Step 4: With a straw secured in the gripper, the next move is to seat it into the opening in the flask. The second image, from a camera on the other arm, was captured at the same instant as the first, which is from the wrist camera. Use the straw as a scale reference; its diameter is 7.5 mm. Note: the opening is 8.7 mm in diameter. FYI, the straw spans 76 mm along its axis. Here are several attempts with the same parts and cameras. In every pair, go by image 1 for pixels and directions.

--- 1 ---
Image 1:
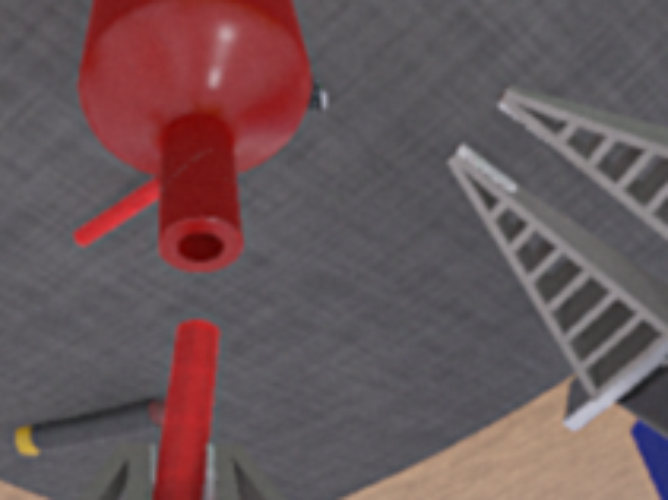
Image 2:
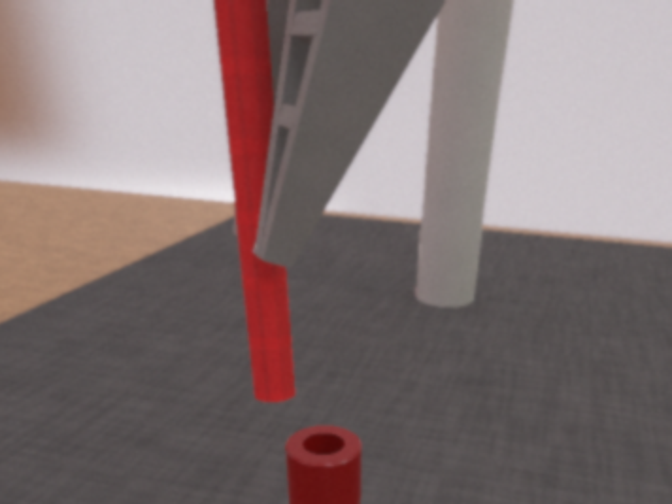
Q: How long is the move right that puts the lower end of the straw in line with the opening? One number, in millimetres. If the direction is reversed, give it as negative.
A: 0.9

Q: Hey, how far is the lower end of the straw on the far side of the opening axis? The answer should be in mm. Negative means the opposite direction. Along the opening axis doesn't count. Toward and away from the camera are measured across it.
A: 9.3
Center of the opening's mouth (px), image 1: (200,247)
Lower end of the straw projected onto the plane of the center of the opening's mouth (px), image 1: (196,279)

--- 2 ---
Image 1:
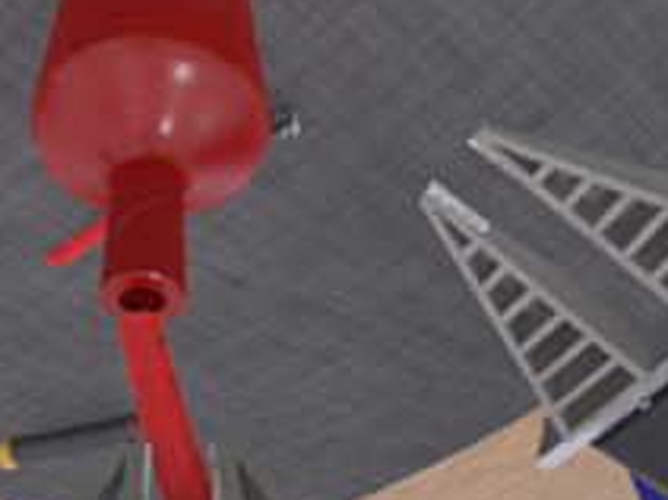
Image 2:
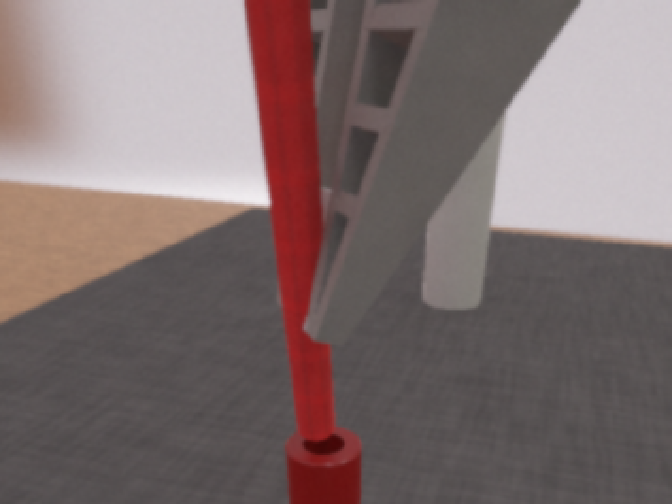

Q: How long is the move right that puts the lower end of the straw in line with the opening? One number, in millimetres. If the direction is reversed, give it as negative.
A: 0.5

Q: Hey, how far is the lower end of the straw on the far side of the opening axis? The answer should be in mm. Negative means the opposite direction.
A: 1.3
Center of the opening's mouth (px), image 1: (142,301)
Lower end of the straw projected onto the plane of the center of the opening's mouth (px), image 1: (139,305)

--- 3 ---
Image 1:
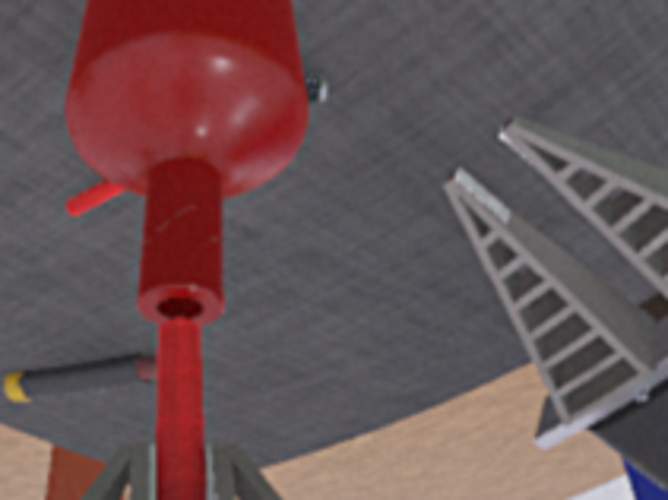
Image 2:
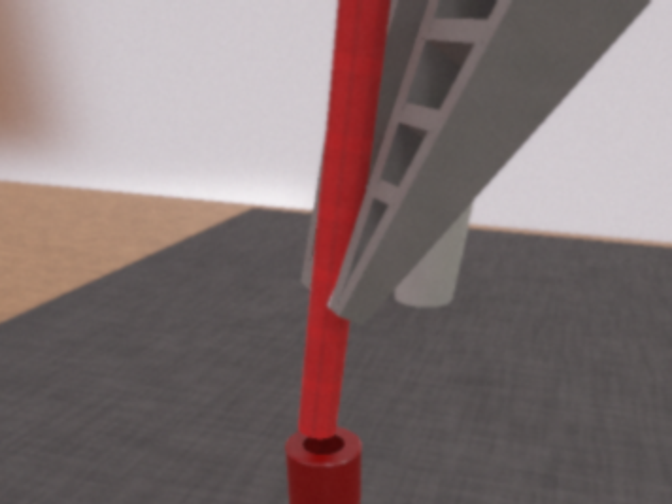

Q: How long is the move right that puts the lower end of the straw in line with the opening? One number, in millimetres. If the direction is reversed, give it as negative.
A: 0.0

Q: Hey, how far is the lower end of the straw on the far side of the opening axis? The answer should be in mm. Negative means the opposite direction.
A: 1.4
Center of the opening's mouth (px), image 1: (180,308)
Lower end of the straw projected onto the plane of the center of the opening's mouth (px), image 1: (180,312)

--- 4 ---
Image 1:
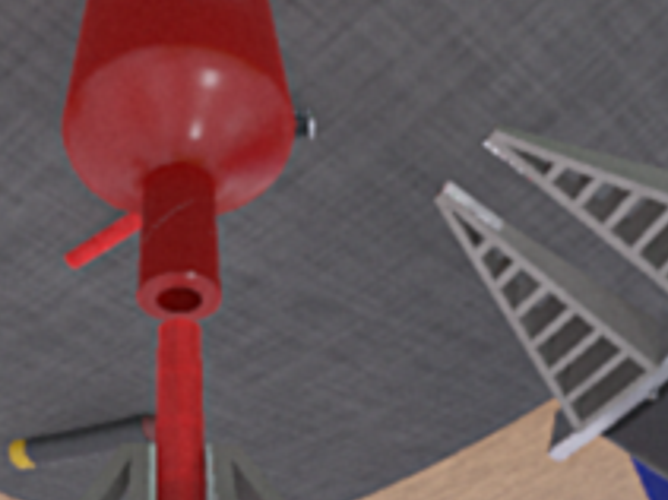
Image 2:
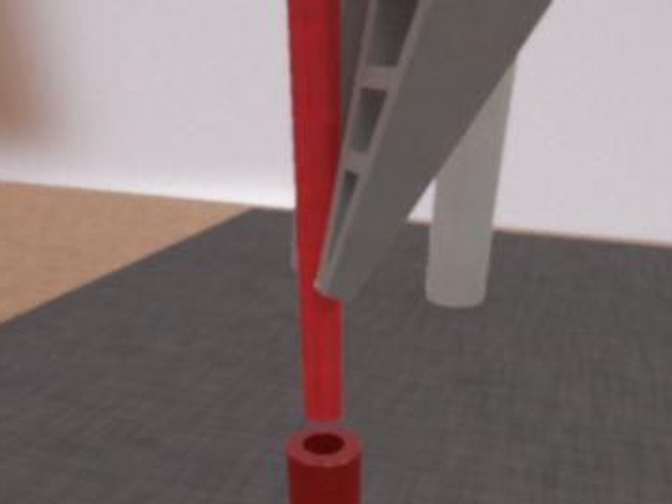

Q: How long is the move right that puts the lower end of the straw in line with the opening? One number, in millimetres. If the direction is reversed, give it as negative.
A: 0.0

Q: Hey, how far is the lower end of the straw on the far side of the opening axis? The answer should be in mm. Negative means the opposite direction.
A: 0.0
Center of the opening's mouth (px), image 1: (179,300)
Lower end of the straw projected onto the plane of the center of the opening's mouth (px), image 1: (179,300)
